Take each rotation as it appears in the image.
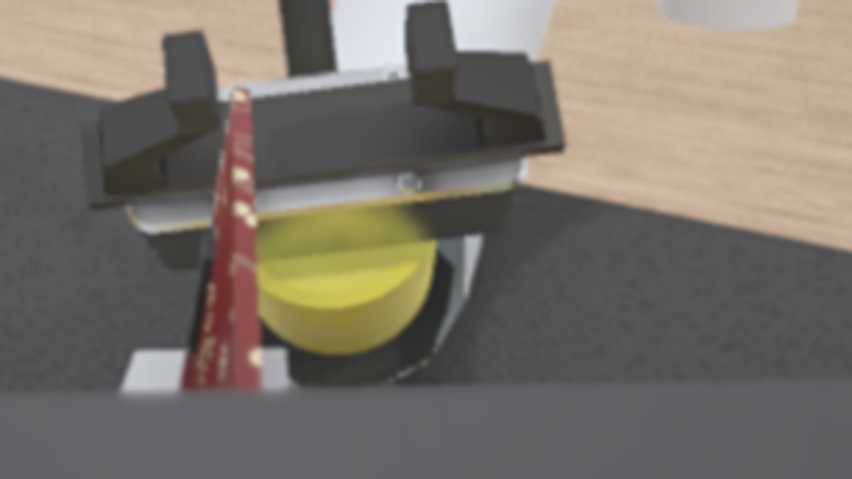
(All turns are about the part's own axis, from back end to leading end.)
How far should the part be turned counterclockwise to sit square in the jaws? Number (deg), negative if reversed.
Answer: +11
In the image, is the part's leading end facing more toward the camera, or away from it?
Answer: Away
